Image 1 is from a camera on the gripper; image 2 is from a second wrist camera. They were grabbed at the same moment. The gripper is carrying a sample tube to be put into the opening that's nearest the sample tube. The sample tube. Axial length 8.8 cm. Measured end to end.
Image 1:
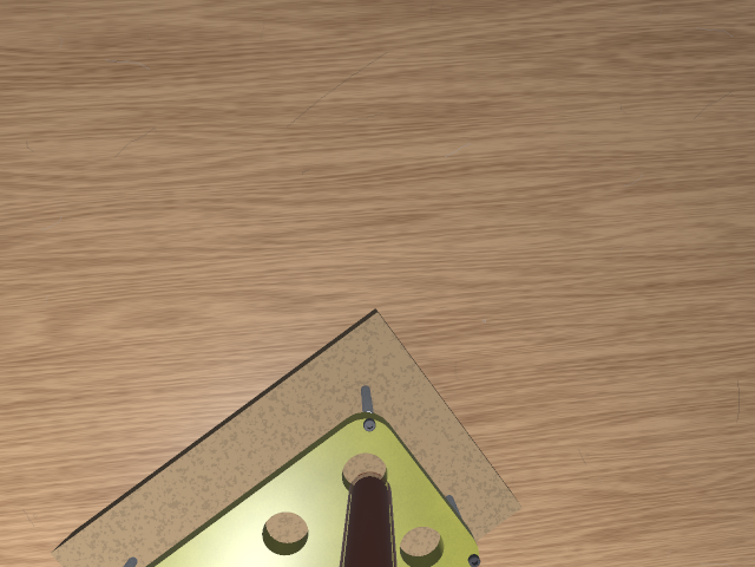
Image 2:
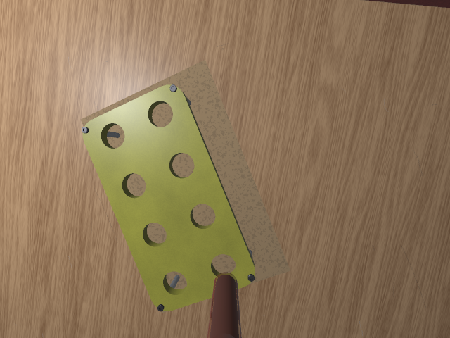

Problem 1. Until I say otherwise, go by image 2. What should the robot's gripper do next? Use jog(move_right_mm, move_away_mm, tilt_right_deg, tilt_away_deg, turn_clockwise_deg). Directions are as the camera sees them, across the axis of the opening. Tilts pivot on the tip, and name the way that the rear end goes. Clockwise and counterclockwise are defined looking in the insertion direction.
jog(-3.5, -1.7, -4, 4, 0)

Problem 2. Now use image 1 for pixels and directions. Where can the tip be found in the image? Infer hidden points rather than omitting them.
(370, 491)

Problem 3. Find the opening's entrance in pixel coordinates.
(364, 475)

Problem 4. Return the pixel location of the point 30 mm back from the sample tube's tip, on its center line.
(368, 552)

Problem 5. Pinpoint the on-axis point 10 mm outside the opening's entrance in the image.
(365, 490)

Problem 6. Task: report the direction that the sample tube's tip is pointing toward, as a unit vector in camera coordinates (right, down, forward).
[0.02, -0.01, 1.00]

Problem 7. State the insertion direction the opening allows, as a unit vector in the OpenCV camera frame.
[-0.05, -0.07, 1.00]

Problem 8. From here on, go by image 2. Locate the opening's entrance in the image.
(223, 266)

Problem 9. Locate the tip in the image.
(225, 282)

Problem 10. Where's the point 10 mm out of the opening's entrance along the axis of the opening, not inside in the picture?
(222, 274)

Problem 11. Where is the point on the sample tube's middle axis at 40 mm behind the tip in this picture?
(224, 332)

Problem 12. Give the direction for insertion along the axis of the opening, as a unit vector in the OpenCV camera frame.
[0.10, -0.07, 0.99]

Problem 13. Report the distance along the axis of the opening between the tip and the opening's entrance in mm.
16.0 mm

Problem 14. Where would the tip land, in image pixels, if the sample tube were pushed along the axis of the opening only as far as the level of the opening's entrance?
(227, 269)

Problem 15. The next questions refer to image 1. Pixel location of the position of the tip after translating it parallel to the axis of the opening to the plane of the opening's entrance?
(368, 466)
